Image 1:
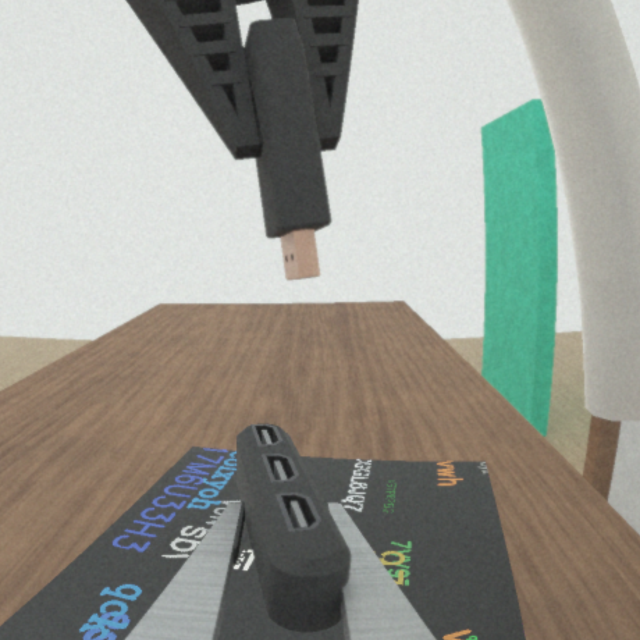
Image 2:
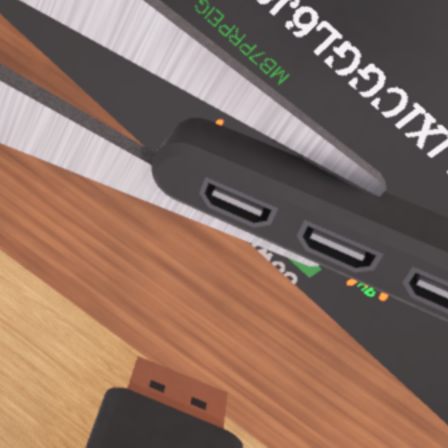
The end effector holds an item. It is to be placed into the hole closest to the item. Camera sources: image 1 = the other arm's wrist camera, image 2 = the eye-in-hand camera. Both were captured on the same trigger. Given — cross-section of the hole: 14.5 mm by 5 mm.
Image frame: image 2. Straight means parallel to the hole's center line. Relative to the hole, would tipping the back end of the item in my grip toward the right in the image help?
No

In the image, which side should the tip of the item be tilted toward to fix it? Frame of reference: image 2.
Right

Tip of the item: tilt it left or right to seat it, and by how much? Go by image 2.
Right by 7°

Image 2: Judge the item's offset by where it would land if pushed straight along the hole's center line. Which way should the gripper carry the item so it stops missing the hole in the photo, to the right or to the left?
It should carry it to the left.

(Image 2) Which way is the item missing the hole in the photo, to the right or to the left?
It's missing it to the right.

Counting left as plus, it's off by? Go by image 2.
-2.5 mm

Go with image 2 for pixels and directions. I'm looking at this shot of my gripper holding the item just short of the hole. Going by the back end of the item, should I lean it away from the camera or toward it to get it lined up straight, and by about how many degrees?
Away from the camera, 7°
